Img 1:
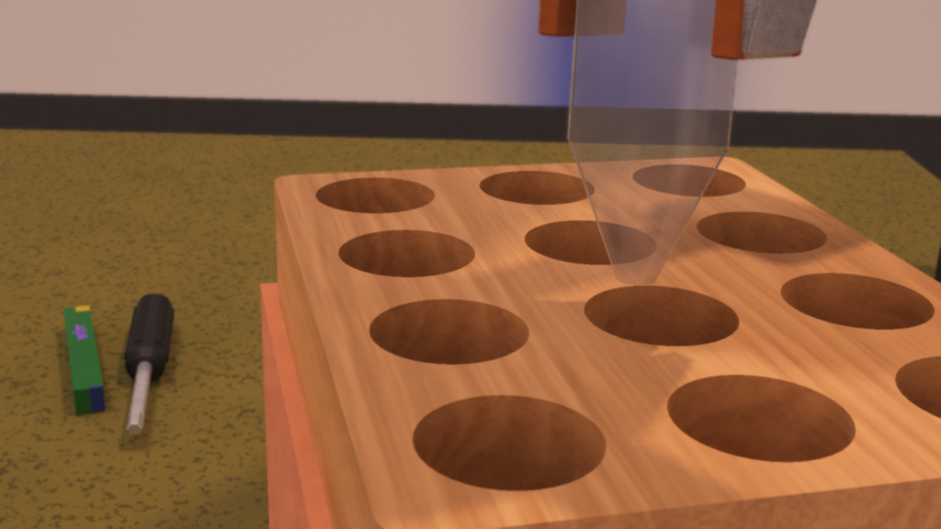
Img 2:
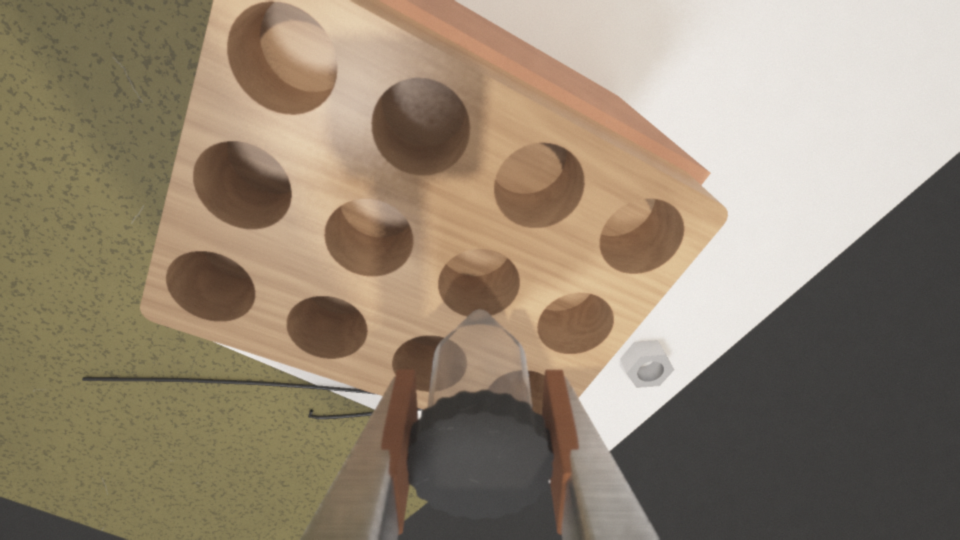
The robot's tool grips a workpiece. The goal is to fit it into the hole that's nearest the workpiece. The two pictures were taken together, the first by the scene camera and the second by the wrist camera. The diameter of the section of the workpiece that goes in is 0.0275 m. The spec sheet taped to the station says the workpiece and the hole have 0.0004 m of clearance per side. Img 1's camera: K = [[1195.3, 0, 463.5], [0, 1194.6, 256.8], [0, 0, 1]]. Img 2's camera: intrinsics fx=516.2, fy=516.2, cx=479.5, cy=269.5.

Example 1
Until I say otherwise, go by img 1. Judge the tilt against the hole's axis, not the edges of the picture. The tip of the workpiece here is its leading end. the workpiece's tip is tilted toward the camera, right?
yes
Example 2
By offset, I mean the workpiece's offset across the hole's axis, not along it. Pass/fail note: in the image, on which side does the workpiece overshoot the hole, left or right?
Left
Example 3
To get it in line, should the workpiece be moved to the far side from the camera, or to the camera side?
To the far side from the camera, 6.0 mm.
